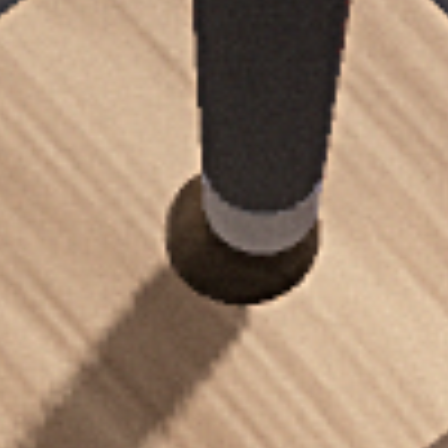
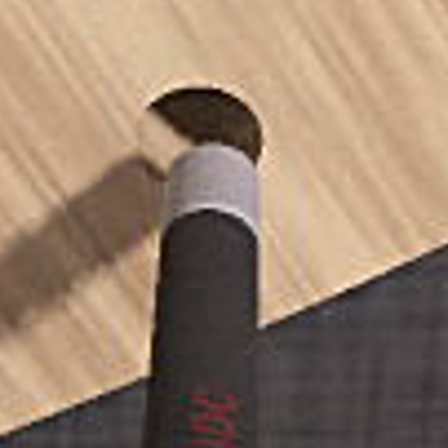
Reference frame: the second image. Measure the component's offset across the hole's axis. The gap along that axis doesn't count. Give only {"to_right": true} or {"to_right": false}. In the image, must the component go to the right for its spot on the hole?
{"to_right": false}
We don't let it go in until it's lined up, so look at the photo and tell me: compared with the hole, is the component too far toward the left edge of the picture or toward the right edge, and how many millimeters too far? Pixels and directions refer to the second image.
Toward the right edge, 1.5 mm
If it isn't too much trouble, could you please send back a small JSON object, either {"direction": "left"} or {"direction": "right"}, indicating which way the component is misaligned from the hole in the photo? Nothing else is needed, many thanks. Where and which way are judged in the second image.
{"direction": "right"}
